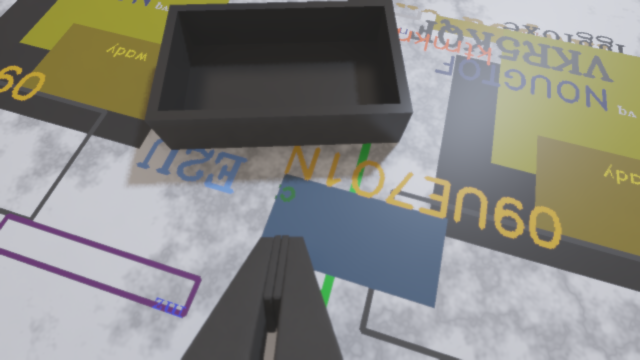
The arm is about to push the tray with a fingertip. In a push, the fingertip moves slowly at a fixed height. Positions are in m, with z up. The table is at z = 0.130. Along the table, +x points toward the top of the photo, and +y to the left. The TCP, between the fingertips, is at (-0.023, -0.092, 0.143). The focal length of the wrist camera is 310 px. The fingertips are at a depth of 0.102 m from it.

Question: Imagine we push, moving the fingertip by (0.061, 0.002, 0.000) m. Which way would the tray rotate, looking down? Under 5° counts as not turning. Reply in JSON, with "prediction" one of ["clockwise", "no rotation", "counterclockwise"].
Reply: {"prediction": "no rotation"}
